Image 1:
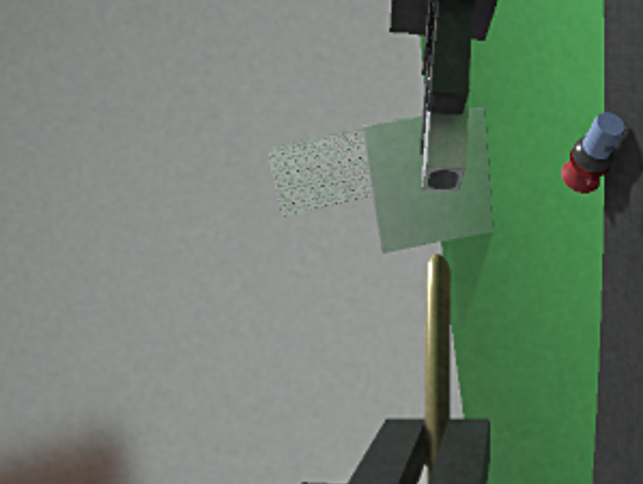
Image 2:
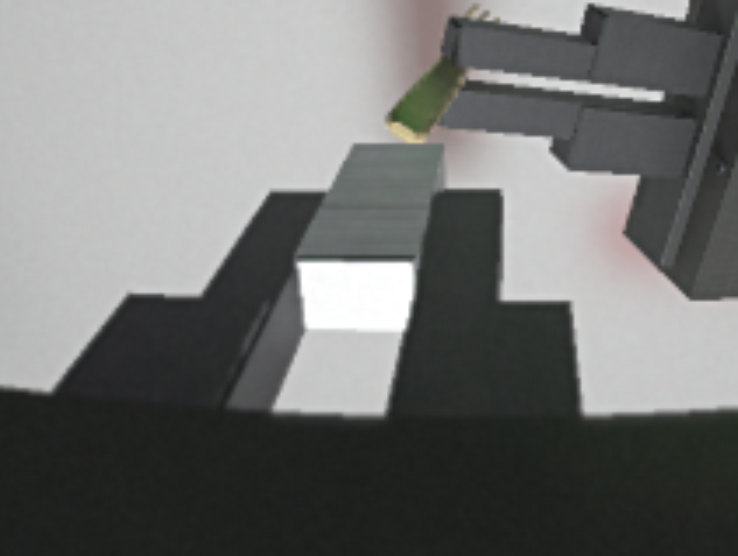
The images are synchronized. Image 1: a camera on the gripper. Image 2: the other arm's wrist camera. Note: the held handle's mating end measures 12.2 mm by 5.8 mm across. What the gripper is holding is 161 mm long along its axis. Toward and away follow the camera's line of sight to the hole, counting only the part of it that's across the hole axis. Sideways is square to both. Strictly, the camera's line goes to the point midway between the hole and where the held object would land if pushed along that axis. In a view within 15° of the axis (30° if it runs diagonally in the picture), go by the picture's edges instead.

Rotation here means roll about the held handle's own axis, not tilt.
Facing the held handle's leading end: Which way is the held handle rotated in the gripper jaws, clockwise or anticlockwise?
clockwise
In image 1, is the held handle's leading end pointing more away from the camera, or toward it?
away
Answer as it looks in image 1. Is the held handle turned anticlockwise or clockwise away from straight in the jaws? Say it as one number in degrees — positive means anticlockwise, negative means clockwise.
19
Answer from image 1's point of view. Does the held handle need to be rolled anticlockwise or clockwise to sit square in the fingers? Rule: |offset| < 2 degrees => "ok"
clockwise
